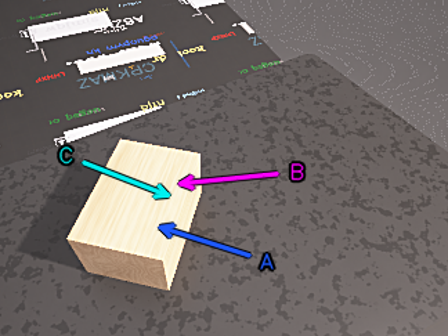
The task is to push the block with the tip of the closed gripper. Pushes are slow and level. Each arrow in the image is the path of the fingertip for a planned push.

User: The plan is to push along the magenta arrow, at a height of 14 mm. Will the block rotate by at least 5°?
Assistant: Yes.

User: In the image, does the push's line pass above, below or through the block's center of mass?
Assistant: Above it

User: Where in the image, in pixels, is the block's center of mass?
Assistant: [144, 212]

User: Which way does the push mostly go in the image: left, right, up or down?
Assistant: left
